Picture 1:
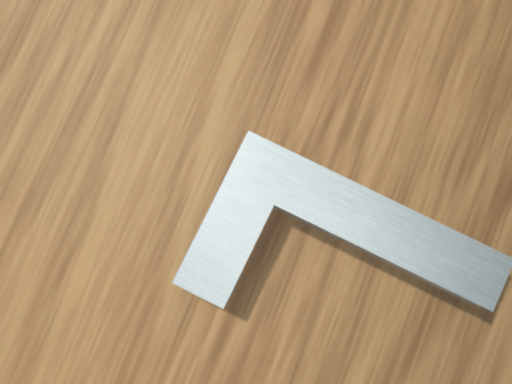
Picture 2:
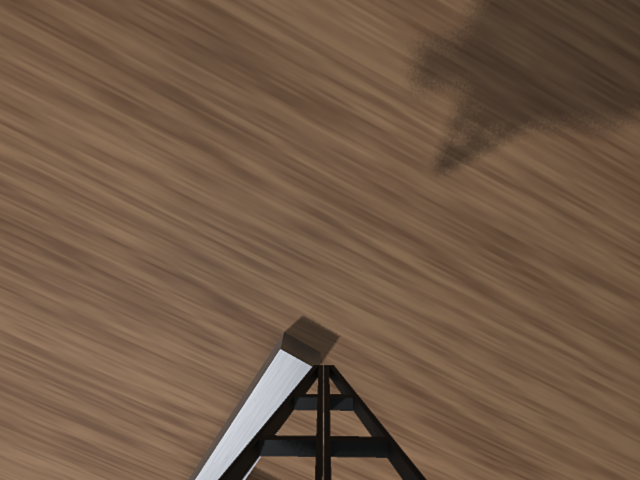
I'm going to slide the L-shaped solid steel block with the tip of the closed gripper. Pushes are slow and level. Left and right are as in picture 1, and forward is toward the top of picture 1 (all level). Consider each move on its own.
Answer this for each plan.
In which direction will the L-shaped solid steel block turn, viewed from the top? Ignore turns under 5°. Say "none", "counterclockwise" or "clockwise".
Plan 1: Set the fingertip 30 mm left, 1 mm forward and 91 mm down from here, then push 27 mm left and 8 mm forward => none
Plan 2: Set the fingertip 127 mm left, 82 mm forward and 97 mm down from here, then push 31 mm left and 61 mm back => counterclockwise
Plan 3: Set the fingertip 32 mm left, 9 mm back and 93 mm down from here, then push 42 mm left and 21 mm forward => none
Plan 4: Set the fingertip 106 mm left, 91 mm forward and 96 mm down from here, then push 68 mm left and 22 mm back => counterclockwise
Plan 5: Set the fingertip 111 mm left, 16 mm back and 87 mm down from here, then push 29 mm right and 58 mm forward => counterclockwise
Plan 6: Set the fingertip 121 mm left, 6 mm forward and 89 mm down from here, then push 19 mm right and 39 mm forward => counterclockwise
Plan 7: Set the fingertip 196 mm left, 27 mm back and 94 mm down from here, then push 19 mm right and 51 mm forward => clockwise
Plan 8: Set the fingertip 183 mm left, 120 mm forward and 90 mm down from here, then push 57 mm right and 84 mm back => counterclockwise
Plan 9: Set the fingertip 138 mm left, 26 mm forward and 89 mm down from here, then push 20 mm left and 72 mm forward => clockwise
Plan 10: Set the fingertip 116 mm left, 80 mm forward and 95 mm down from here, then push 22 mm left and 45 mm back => counterclockwise
